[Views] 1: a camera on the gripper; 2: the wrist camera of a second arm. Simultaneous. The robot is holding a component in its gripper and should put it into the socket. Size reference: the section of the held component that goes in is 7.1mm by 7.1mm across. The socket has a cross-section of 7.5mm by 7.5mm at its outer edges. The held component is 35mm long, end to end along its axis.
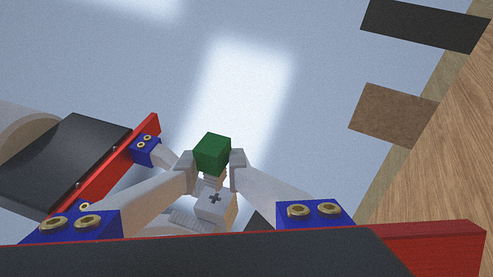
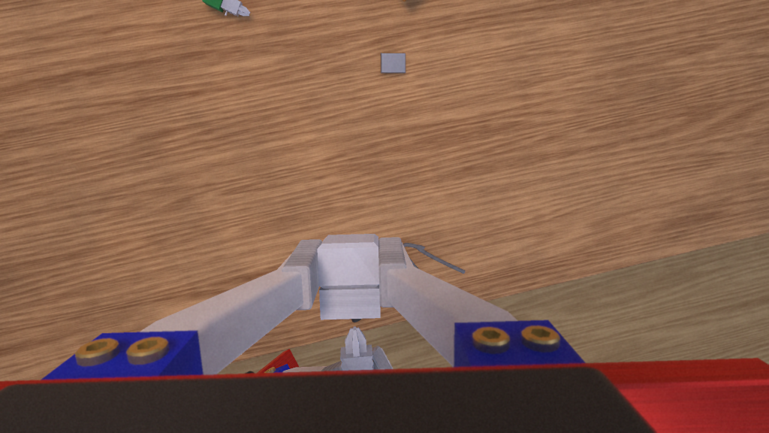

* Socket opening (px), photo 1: (215, 198)
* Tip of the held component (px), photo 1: (217, 190)
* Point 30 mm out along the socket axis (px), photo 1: (207, 162)
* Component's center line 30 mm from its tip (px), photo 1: (212, 151)
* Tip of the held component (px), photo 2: (354, 328)
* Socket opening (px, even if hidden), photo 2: (352, 308)
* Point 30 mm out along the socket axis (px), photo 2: (355, 392)
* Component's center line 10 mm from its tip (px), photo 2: (356, 355)
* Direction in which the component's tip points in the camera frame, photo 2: [-0.06, -0.98, -0.17]
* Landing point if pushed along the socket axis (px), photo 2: (353, 306)
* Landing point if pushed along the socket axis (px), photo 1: (218, 198)
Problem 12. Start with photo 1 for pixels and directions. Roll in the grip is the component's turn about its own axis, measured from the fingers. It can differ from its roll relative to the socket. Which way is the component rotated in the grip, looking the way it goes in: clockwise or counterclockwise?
clockwise
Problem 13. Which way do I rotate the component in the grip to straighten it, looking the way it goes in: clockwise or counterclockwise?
counterclockwise
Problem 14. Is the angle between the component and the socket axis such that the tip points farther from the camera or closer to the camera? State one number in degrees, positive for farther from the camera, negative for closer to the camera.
0
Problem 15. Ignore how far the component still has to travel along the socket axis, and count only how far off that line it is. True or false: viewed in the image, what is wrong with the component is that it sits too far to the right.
True
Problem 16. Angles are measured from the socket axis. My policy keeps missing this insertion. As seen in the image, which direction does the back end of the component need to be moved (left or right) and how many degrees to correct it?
Left, 3 degrees
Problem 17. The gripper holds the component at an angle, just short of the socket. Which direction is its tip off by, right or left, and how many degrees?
Left, 3 degrees
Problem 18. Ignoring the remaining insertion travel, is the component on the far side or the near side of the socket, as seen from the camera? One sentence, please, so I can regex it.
It is on the near side.
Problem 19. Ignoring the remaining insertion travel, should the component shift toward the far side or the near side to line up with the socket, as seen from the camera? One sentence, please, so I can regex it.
It should shift toward the far side.
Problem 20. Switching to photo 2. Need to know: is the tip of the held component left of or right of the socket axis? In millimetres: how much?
Right, 0.6 mm
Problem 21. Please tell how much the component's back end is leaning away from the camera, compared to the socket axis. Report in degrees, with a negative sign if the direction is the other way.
2
